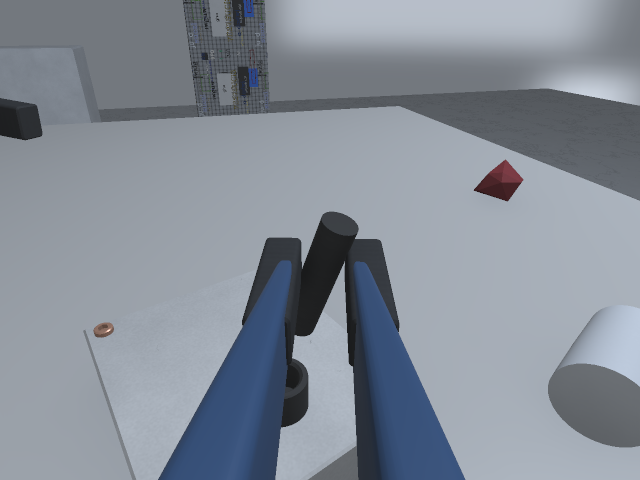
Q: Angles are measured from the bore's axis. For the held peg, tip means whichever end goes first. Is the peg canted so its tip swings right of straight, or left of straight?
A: Left
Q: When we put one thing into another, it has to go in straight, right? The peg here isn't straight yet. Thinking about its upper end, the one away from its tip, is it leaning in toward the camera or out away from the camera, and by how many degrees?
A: In toward the camera, 9.7 degrees.
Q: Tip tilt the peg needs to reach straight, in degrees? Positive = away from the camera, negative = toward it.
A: -9.7°
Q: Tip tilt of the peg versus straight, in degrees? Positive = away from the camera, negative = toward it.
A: +9.7°
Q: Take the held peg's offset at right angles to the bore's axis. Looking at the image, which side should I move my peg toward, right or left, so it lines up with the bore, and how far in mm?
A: Left, 5.3 mm
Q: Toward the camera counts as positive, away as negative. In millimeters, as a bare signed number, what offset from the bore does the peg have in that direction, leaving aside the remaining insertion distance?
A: -5.5
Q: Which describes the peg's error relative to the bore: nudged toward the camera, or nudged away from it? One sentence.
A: It's nudged away from the camera.
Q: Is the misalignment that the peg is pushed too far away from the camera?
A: Yes
